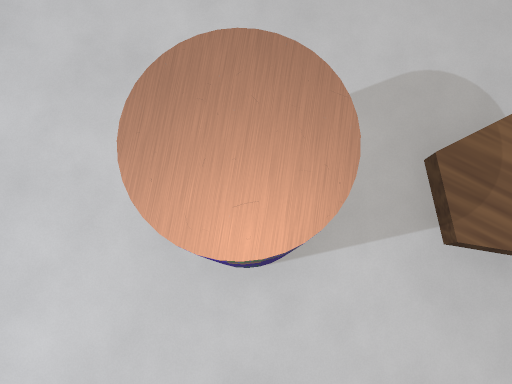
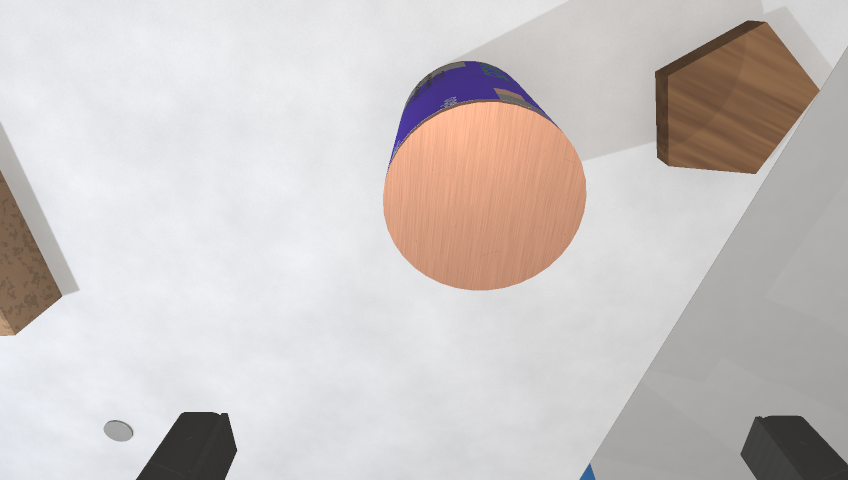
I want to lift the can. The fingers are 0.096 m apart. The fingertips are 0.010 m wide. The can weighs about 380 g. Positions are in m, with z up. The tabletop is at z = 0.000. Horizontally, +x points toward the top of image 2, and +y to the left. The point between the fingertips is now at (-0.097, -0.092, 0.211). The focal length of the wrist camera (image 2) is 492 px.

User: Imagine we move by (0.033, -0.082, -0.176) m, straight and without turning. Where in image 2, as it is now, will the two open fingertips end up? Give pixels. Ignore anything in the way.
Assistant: (525, 90) and (729, 88)

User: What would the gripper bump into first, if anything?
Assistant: The can
